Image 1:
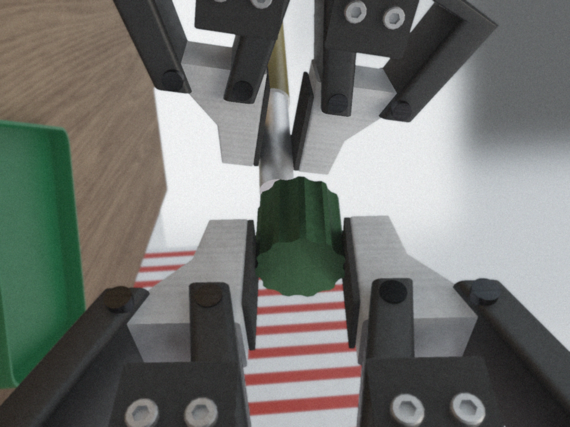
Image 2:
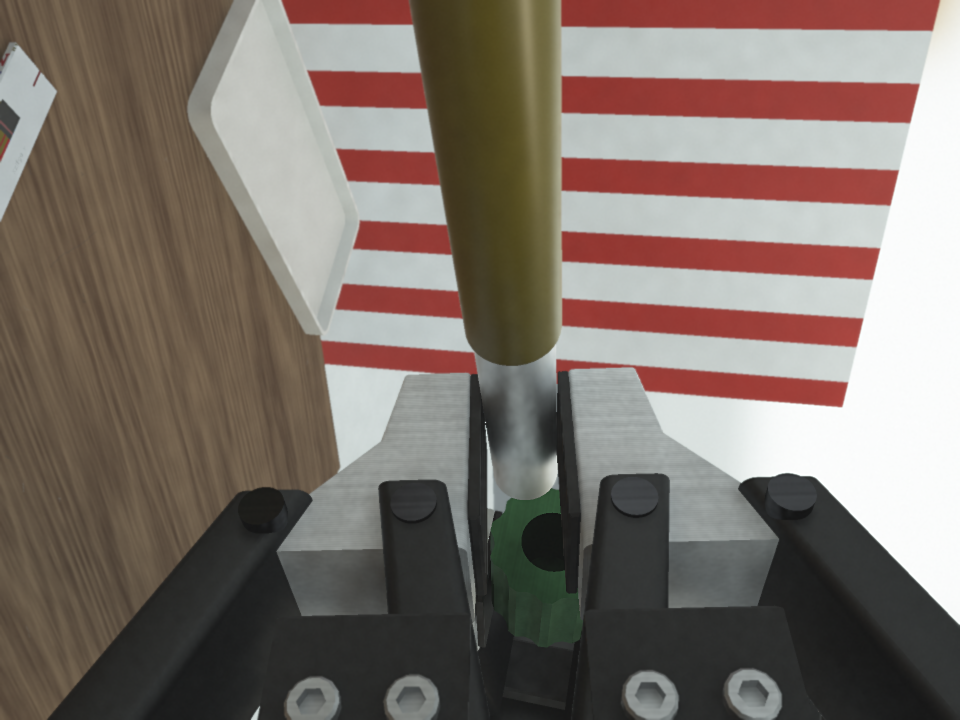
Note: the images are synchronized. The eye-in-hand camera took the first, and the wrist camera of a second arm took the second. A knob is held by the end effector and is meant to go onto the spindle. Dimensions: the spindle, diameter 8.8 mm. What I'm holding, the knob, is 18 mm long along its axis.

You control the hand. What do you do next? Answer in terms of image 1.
Swing the knob's rear end 2° to the right and 5° further from the camera, pivoting on its leading end. Shift the knob 5 mm to the left and 6 mm further from the camera. Then slide it straight on.
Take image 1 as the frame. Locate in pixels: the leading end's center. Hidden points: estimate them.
(298, 207)
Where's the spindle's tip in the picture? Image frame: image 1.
(277, 191)
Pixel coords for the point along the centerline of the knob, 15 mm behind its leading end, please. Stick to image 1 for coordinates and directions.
(300, 259)
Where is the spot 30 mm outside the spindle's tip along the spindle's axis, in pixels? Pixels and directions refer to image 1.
(282, 299)
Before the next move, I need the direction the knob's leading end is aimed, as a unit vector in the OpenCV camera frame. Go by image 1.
[0.00, -0.70, 0.71]
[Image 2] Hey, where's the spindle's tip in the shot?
(525, 470)
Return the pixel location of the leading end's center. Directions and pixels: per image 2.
(553, 541)
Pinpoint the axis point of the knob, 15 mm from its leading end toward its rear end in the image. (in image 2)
(548, 583)
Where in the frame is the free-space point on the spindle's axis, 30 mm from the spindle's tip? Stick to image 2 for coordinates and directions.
(532, 548)
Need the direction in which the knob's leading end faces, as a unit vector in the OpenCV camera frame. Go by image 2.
[-0.01, -0.61, -0.79]
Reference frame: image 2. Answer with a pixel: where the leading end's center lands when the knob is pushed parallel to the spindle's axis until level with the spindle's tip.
(552, 513)
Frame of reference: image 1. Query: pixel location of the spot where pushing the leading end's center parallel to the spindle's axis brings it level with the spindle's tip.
(295, 174)
